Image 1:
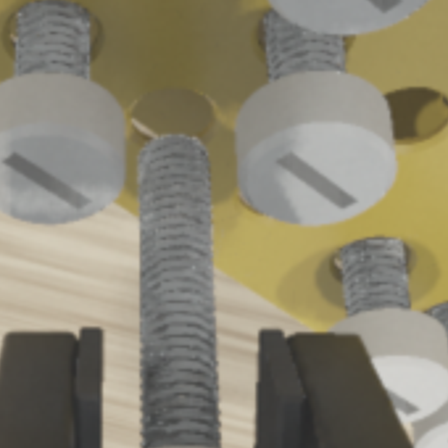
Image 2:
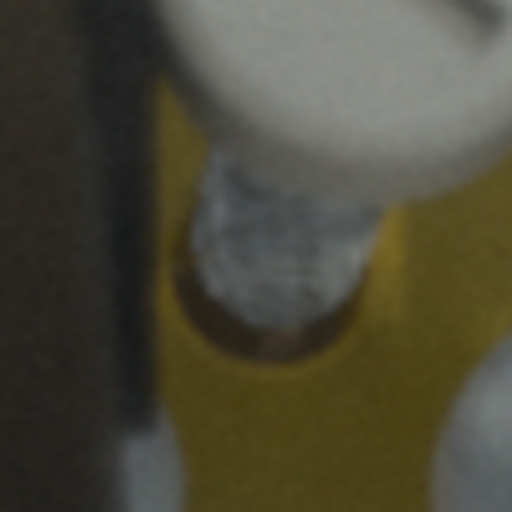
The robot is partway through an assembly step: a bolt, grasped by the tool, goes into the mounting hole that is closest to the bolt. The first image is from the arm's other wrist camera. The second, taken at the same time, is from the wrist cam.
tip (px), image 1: (173, 156)
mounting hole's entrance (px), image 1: (172, 122)
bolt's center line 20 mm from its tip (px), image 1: (177, 303)
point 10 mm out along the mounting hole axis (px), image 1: (174, 190)
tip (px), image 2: (277, 243)
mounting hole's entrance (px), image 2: (269, 264)
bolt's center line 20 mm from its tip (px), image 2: (310, 139)
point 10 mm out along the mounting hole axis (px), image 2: (284, 217)
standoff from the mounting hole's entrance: 5.3 mm
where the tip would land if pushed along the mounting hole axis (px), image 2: (269, 267)
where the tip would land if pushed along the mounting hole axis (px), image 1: (172, 121)

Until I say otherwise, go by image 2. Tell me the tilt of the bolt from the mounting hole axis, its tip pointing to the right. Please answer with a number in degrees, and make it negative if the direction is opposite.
0.0

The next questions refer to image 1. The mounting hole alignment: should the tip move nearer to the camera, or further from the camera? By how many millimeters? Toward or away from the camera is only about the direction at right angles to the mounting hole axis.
0.2 mm further
